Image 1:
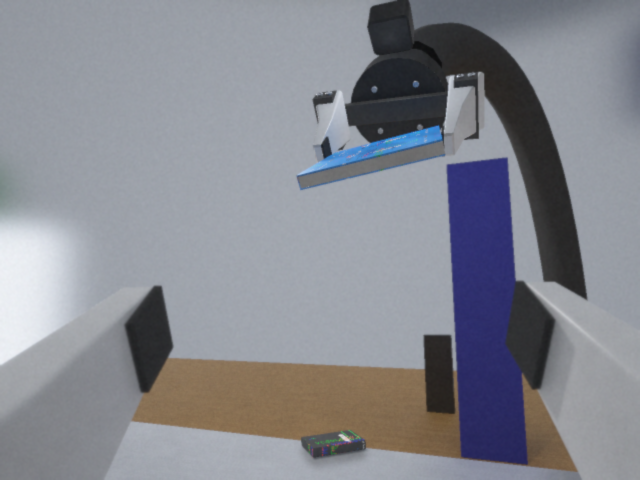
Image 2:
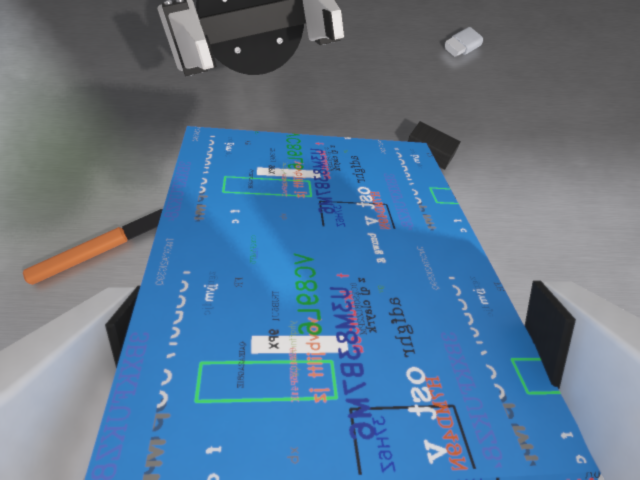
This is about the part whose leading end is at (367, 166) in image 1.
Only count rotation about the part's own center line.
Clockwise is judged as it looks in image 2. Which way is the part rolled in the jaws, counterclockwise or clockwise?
Clockwise
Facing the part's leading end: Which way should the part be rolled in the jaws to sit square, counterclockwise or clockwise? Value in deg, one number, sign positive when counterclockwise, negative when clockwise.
-9.0
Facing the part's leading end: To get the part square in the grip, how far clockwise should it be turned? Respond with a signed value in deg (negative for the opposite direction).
9.0
